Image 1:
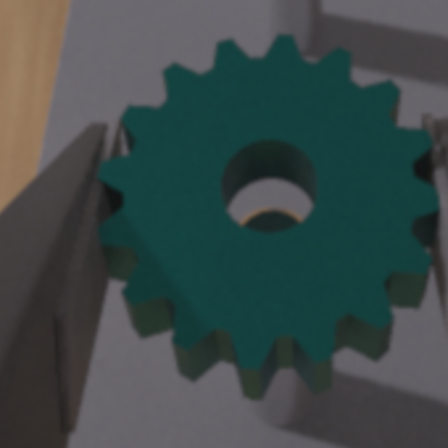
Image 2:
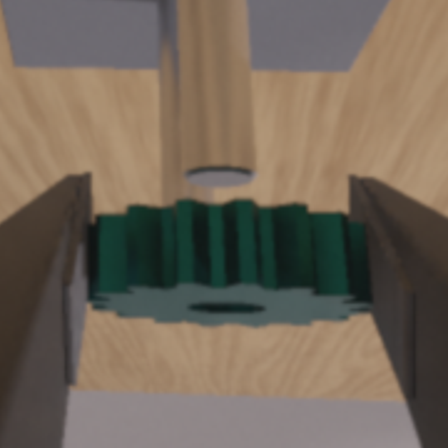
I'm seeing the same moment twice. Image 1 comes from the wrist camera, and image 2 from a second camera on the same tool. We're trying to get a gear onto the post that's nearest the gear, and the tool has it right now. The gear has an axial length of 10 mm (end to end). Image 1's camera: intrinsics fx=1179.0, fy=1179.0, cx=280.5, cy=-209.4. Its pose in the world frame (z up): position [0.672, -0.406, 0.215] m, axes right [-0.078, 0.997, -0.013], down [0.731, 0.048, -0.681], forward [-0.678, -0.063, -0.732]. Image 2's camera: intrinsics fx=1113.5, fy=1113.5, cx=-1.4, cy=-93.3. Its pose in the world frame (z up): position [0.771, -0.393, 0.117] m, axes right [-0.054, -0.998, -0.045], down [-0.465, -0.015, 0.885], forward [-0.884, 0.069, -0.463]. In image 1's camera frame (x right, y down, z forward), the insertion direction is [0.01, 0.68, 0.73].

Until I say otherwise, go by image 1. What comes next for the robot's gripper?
It's lined up and straight, so push it straight on.
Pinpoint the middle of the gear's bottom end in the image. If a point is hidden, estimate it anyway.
[271, 223]
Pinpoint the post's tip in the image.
[272, 246]
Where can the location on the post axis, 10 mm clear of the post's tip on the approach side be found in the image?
[270, 210]
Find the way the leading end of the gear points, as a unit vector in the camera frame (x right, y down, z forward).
[0.01, 0.68, 0.73]
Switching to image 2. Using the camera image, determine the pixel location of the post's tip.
[220, 179]
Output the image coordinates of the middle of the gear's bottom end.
[222, 230]
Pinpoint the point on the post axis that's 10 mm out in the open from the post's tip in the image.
[223, 254]
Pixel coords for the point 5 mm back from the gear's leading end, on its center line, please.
[224, 268]
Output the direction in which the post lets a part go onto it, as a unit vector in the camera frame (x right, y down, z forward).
[0.05, -0.89, 0.46]
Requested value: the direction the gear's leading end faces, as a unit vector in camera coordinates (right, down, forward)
[0.05, -0.88, 0.46]
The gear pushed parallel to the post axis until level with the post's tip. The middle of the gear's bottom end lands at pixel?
[220, 179]
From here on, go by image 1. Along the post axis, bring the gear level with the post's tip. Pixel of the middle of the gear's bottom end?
[272, 247]
